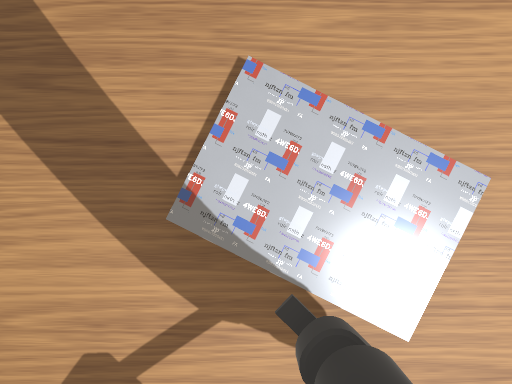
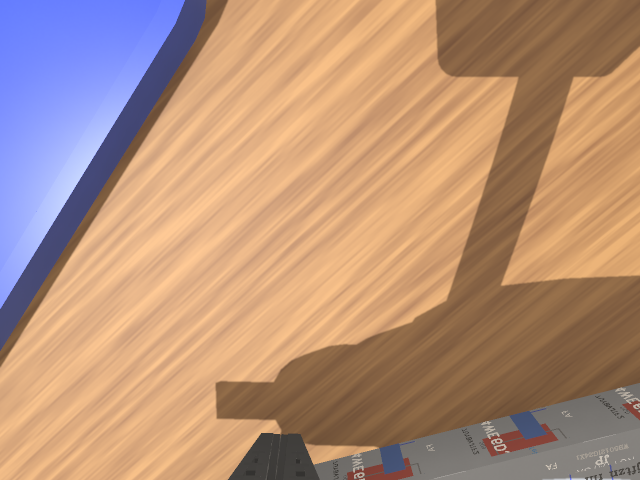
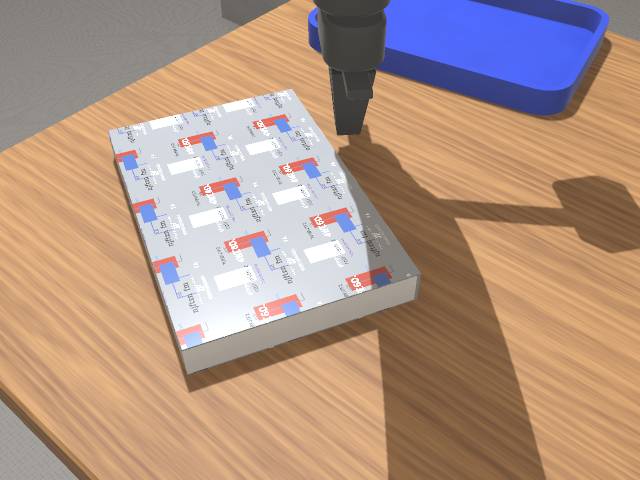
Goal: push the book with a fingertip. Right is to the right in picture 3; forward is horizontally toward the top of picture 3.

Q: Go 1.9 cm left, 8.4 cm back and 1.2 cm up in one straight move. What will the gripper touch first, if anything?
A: The book
